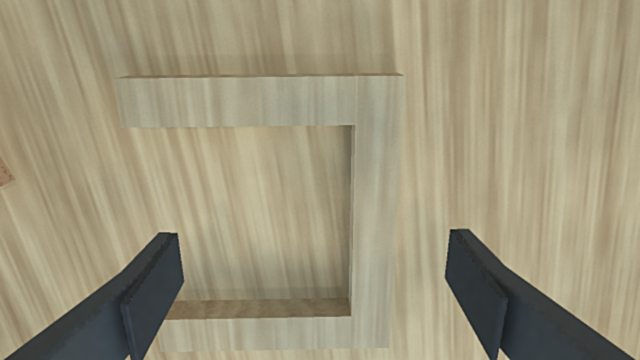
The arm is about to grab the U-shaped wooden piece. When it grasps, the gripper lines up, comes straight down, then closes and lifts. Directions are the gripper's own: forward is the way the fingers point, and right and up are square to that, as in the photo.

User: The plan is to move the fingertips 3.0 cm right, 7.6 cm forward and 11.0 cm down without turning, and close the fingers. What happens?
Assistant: The fingers miss it, and close on air.

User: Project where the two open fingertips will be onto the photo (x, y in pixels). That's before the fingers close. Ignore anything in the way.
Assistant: (289, 349) and (438, 347)

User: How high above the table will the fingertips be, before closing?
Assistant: 0.3 cm
